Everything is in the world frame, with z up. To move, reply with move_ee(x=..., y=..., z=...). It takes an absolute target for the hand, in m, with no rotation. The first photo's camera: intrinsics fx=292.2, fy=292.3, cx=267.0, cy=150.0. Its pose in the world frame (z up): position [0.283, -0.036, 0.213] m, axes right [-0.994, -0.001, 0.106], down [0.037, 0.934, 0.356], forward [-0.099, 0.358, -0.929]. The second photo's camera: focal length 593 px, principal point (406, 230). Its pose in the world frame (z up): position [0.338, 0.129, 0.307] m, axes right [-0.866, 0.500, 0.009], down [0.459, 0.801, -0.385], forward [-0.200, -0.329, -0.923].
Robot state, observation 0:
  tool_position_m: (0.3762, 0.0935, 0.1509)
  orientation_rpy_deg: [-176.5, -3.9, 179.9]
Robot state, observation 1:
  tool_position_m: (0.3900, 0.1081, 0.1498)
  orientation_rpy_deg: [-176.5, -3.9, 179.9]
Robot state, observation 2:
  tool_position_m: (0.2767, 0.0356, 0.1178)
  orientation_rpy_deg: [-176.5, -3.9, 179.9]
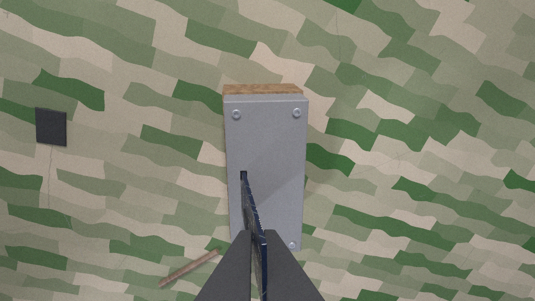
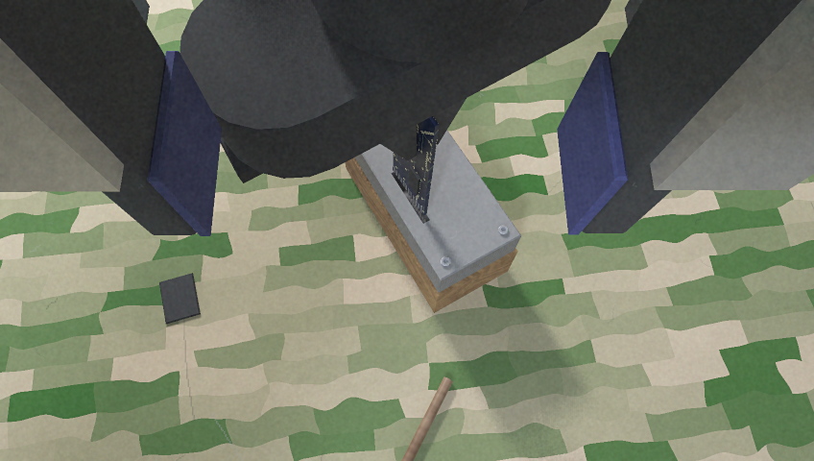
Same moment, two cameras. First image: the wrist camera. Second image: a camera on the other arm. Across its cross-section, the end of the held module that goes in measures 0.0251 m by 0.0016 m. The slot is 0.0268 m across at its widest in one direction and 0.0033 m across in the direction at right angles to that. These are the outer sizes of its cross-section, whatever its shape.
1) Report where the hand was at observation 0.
(0.3762, 0.0935, 0.1509)

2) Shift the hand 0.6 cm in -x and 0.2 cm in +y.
move_ee(x=0.2707, y=0.0376, z=0.1178)

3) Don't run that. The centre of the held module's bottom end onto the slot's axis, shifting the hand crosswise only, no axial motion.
move_ee(x=0.2768, y=0.0364, z=0.1178)
